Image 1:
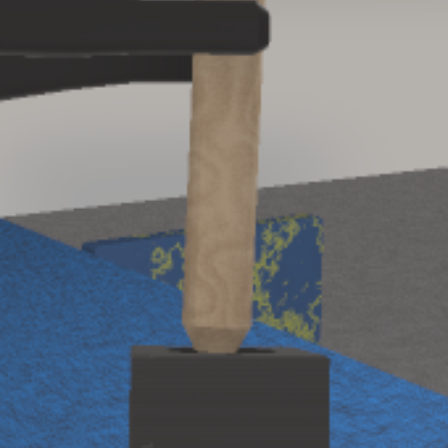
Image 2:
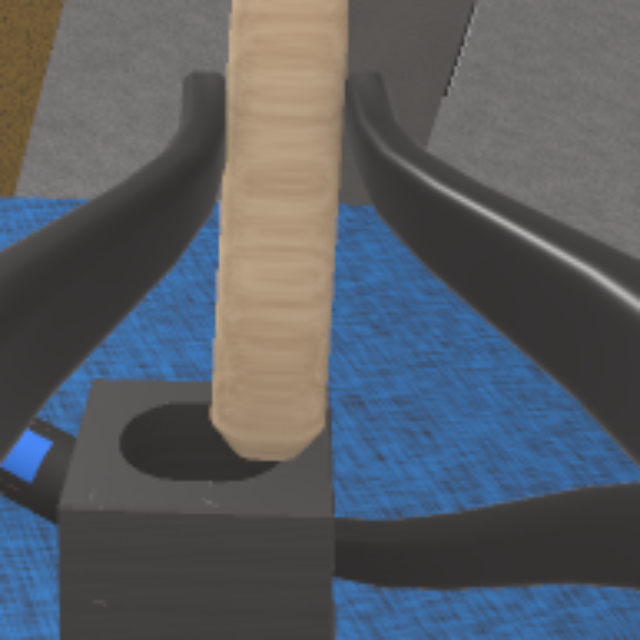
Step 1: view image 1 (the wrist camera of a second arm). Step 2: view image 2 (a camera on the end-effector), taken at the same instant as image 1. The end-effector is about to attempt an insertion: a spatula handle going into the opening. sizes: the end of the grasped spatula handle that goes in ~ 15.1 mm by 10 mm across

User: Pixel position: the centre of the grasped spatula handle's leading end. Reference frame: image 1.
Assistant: [214, 350]

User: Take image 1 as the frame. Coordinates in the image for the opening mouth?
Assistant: [220, 350]

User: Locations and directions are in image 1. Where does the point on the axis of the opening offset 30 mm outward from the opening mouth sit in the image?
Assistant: [222, 166]

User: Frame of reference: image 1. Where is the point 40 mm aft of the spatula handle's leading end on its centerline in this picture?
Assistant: [225, 91]

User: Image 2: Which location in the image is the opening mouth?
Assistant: [203, 440]

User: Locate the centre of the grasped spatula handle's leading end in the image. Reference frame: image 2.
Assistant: [266, 447]

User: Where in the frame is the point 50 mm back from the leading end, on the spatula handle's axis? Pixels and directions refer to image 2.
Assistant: [286, 83]

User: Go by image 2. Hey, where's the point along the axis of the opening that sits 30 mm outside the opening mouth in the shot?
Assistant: [204, 230]

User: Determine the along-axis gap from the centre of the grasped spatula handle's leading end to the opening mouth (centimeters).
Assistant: 0.04 cm

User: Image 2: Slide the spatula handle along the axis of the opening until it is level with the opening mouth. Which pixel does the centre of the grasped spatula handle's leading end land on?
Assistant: [266, 449]

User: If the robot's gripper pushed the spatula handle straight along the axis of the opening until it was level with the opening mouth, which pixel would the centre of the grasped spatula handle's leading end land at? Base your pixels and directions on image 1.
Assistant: [214, 352]

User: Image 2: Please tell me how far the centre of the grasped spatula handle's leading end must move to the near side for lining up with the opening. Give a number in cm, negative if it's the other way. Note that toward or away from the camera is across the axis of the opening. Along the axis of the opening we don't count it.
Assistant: -0.20

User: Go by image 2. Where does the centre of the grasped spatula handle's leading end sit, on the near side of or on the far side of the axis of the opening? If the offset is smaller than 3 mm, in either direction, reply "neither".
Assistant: neither

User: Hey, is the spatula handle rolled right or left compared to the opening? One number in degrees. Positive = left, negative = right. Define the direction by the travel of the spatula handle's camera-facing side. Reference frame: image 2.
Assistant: -3

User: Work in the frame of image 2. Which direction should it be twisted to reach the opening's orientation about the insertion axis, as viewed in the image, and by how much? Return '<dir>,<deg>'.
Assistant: clockwise,3

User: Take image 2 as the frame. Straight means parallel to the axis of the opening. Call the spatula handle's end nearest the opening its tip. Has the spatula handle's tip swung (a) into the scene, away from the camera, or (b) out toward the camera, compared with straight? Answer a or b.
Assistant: b

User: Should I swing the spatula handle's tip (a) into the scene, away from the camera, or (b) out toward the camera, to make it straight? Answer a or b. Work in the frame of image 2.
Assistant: a

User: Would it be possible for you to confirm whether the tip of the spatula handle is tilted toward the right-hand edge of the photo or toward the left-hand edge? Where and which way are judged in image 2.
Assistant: It is tilted toward the left-hand edge.

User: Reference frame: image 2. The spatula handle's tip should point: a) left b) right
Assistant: b

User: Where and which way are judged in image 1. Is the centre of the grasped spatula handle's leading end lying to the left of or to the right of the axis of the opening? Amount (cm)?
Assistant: Left, 0.10 cm

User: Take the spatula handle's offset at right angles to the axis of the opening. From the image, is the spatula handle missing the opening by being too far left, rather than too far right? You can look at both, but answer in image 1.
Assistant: Yes
